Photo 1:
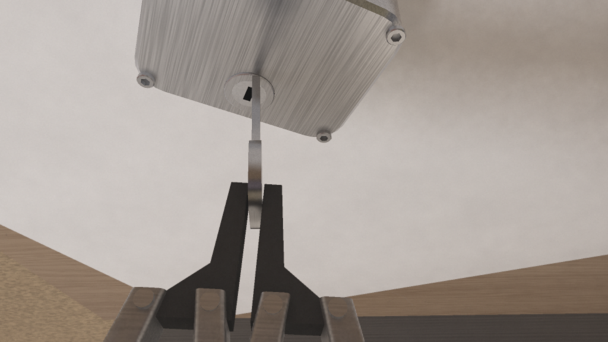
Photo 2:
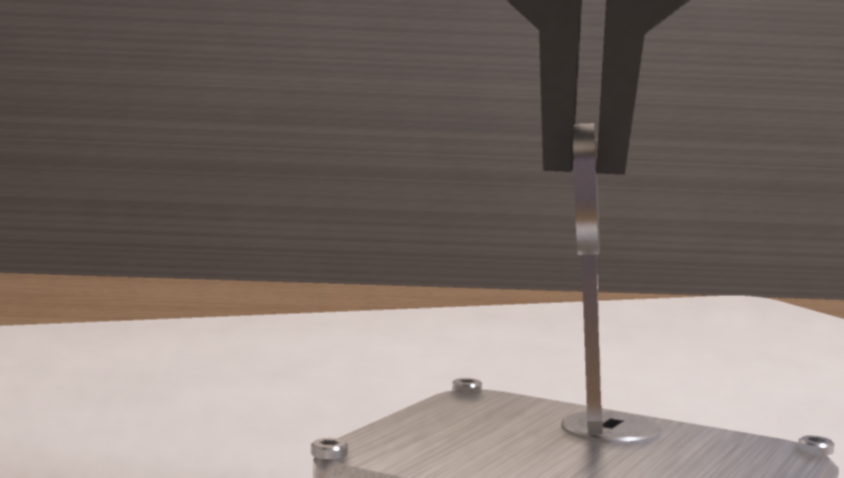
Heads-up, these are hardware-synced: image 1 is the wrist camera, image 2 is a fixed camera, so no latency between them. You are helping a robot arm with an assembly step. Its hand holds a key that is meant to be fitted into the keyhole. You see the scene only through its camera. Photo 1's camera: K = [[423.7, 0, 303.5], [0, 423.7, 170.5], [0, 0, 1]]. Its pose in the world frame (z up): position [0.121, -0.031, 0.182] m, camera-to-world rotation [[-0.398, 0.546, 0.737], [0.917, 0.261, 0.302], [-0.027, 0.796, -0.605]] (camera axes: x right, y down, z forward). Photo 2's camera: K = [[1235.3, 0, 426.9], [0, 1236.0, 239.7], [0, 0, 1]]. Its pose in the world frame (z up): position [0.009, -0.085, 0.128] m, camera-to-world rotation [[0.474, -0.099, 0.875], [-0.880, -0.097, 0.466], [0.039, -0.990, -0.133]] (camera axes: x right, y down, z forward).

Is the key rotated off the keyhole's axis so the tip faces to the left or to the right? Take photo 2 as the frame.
Right
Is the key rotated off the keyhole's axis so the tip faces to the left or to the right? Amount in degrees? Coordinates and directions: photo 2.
5° right
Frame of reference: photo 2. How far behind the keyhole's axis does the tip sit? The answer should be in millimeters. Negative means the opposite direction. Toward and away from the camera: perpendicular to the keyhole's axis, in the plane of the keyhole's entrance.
-8.4
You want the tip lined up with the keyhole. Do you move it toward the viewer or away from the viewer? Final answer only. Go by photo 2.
Away
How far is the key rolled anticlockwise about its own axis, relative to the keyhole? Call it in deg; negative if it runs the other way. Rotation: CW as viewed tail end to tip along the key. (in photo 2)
20
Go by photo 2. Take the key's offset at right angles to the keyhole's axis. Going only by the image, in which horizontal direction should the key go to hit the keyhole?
Rightward
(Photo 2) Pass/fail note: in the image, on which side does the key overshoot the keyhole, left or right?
Left
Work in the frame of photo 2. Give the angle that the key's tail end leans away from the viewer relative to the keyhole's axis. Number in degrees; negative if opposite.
3
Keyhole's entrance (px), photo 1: (249, 94)
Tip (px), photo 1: (256, 77)
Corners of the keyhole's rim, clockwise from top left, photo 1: (248, 86), (255, 88), (250, 101), (242, 99)
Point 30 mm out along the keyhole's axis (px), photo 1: (239, 155)
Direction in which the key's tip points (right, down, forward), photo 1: [-0.06, -0.83, 0.55]
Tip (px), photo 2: (595, 433)
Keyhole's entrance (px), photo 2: (611, 423)
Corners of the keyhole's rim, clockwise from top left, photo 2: (597, 426), (610, 418), (624, 420), (612, 429)
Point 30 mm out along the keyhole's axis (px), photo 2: (620, 270)
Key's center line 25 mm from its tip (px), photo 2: (590, 299)
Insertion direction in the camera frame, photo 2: [-0.04, 0.99, 0.13]
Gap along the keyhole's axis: 0.3 mm
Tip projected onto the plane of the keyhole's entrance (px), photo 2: (595, 434)
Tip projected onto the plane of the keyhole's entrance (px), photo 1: (256, 77)
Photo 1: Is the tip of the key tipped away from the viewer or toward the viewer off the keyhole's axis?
Toward
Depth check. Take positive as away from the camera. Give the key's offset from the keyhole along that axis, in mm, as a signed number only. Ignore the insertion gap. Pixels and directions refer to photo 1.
-8.7
